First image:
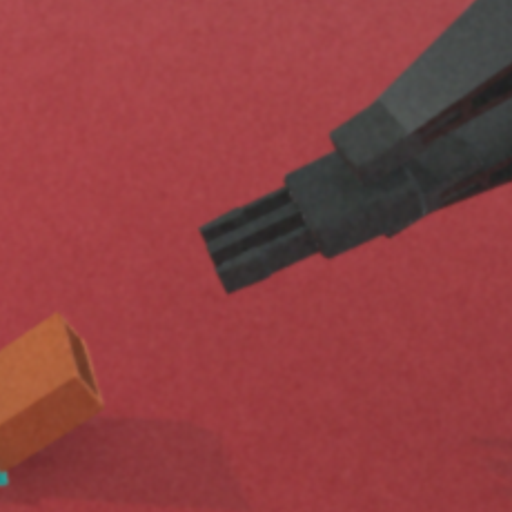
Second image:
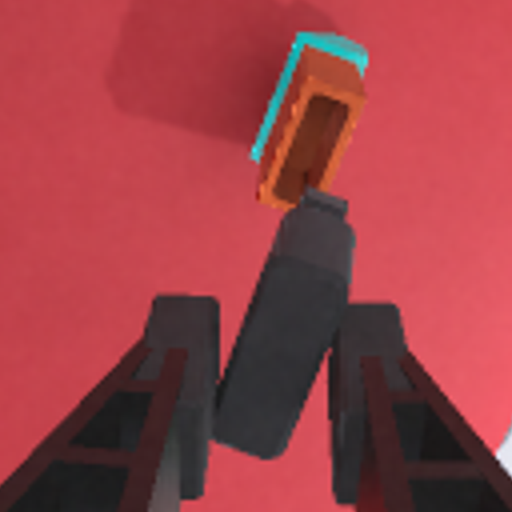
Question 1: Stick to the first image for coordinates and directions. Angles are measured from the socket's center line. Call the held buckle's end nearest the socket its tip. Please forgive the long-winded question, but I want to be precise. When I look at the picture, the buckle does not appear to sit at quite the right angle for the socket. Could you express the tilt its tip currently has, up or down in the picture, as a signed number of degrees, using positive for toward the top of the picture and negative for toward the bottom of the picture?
+8°
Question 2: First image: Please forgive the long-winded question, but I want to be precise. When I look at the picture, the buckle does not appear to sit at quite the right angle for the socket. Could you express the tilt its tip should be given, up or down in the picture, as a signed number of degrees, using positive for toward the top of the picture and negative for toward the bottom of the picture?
-8°
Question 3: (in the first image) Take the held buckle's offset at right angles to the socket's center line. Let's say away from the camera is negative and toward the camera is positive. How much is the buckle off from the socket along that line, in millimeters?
-3.1 mm
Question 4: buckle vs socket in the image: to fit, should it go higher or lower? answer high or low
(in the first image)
low
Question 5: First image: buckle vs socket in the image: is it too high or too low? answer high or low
high
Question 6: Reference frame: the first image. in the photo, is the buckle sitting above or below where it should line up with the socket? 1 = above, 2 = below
1
